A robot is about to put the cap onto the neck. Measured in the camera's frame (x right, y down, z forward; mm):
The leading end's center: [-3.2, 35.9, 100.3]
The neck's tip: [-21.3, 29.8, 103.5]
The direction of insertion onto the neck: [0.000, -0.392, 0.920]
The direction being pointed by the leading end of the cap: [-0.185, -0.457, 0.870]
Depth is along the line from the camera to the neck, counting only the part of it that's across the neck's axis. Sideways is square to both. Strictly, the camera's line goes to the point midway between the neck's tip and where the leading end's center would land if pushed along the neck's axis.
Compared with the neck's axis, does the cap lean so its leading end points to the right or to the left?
Left
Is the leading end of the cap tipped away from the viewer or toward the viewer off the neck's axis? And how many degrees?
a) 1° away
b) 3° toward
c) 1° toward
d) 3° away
b
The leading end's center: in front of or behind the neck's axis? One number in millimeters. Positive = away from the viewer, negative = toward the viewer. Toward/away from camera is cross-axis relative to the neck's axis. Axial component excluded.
1
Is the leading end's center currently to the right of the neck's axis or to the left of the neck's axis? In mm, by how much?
Right, 19 mm
